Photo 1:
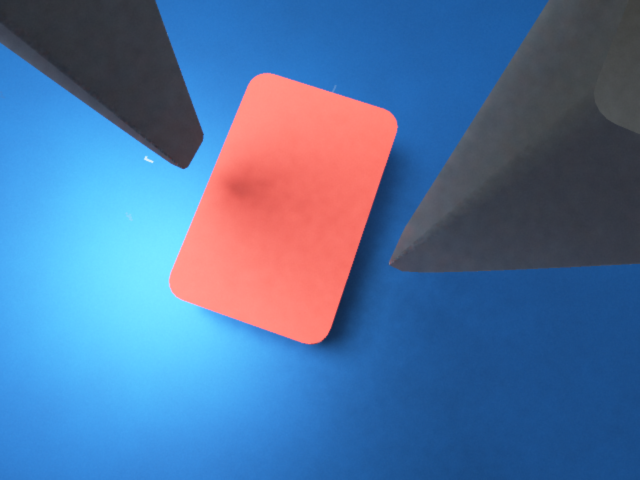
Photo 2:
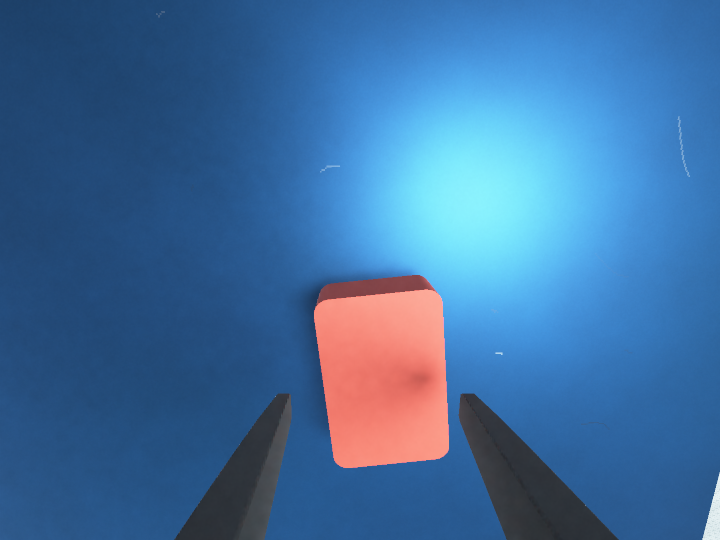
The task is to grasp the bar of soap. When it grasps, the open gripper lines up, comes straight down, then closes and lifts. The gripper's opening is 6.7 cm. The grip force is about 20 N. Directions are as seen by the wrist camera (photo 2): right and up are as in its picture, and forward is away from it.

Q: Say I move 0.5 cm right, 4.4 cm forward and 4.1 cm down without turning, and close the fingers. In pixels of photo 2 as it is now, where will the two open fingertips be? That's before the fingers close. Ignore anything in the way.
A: [317, 451] and [445, 451]

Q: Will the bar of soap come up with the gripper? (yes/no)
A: no

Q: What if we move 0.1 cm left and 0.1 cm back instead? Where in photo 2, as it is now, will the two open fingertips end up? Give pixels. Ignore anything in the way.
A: [288, 406] and [458, 405]

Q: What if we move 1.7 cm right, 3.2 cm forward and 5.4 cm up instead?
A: [340, 268] and [476, 269]

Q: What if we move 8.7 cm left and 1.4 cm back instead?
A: [37, 421] and [228, 420]

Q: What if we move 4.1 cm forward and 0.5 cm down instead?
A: [307, 384] and [436, 384]

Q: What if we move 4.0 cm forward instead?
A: [306, 375] and [437, 375]

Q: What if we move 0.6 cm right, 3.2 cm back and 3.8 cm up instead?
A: [289, 320] and [508, 320]

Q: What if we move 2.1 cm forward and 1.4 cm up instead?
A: [300, 355] and [446, 356]

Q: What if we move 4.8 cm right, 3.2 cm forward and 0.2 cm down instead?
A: [401, 385] and [537, 385]
